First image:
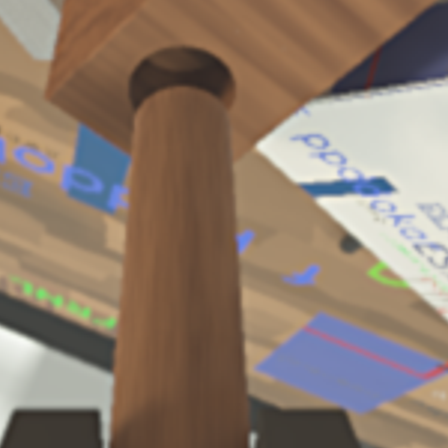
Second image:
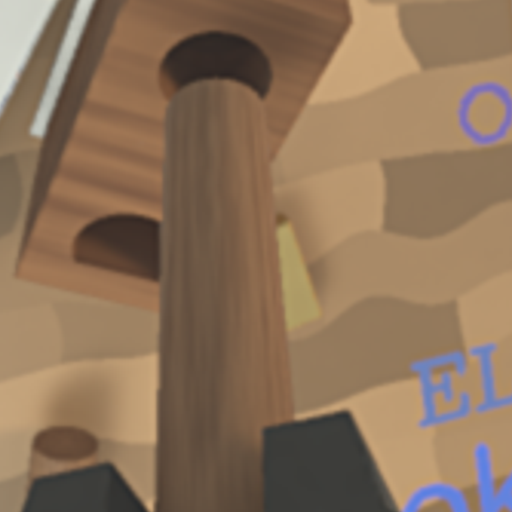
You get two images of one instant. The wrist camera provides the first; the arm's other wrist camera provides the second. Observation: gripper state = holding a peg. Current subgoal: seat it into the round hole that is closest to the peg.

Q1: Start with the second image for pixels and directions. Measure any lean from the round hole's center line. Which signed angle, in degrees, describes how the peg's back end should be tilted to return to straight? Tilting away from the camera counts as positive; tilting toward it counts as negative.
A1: -2°

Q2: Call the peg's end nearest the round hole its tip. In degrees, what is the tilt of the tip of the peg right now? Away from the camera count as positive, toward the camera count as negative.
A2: -2°

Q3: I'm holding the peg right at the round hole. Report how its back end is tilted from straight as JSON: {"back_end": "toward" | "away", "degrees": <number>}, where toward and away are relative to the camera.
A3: {"back_end": "away", "degrees": 2}
